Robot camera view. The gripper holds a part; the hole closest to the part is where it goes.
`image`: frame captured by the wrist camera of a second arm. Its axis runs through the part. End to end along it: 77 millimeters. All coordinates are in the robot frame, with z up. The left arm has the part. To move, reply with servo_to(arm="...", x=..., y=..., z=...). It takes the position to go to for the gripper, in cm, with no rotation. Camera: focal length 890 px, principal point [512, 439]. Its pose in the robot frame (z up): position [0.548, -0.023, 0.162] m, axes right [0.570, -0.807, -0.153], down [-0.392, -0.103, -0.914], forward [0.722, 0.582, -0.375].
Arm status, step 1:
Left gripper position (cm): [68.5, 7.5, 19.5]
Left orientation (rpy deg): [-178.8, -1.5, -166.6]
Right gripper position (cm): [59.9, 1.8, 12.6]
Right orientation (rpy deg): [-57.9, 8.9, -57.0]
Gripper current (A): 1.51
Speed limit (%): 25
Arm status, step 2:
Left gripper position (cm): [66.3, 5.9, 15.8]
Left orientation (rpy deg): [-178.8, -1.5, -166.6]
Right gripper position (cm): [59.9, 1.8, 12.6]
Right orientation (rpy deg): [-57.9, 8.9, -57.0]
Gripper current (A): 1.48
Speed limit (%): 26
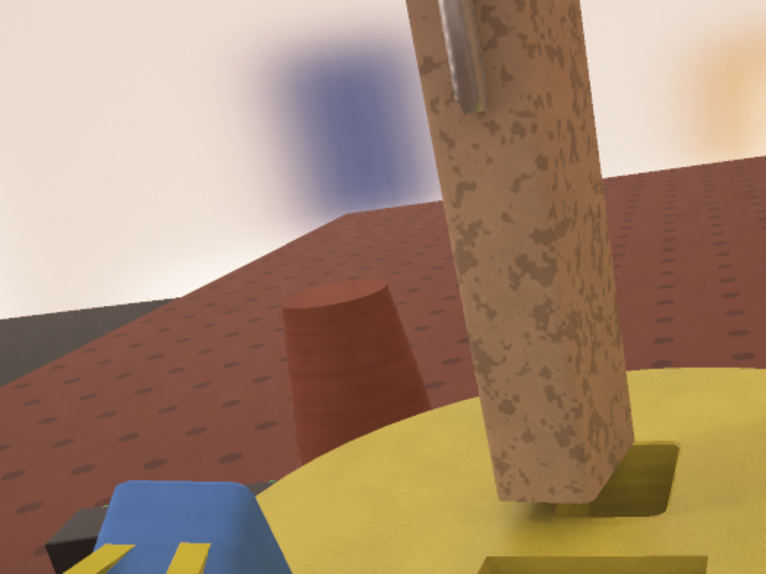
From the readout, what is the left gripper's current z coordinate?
15.8 cm
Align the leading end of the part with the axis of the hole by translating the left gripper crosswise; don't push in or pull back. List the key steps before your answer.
Now at [66.3, 5.9, 15.8]
Move by [0.7, -0.5, 0.0]
x: 66.3 + 0.7 = 67.0
y: 5.9 - 0.5 = 5.4
z: 15.8 + 0.0 = 15.8
Answer: servo_to(arm="left", x=67.0, y=5.4, z=15.8)
